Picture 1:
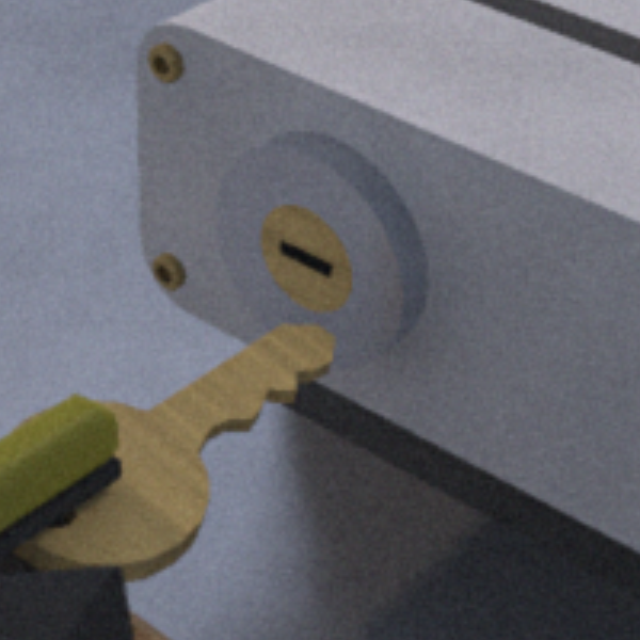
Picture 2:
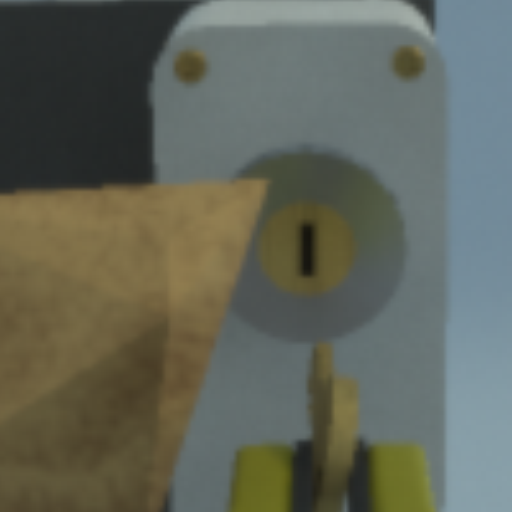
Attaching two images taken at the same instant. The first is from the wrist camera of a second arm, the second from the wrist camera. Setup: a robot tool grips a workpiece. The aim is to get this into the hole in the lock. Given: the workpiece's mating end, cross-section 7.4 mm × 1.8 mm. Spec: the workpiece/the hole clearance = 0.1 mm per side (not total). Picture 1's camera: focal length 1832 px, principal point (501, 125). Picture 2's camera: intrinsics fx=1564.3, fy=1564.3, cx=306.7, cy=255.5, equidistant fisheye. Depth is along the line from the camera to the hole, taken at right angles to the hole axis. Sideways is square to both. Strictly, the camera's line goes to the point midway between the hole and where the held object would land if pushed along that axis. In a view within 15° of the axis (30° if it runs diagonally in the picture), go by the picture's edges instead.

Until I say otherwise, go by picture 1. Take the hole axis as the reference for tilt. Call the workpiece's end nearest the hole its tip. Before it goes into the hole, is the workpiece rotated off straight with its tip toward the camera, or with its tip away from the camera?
It's rotated with its tip away from the camera.
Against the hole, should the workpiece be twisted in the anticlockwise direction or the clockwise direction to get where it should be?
anticlockwise
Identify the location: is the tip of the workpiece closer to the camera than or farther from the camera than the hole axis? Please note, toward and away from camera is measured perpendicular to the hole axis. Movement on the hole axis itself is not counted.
Closer
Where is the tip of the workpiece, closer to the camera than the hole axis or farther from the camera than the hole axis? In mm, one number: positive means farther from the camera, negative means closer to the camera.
-8.9
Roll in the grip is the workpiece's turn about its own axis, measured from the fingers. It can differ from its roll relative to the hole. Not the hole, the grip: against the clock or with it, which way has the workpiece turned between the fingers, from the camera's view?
with
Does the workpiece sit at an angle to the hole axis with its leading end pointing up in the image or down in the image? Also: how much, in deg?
Down, 1°
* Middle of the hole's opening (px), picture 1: (306, 258)
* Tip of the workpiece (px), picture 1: (325, 337)
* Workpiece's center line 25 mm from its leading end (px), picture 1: (156, 451)
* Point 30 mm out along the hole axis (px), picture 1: (112, 386)
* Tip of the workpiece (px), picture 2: (317, 360)
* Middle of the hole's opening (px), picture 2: (306, 249)
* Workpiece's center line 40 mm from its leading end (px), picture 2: (331, 490)
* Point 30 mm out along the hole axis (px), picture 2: (304, 321)
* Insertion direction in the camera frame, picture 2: [0.01, -0.29, 0.96]
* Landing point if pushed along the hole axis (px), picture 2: (317, 332)
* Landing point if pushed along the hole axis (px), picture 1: (391, 290)
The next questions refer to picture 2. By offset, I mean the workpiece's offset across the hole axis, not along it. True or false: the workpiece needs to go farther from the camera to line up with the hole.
False
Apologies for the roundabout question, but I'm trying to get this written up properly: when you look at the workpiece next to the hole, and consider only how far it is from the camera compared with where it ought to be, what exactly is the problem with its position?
It's too far from the camera
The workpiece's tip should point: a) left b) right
b
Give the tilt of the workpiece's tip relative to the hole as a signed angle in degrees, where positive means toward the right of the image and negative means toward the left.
-2°
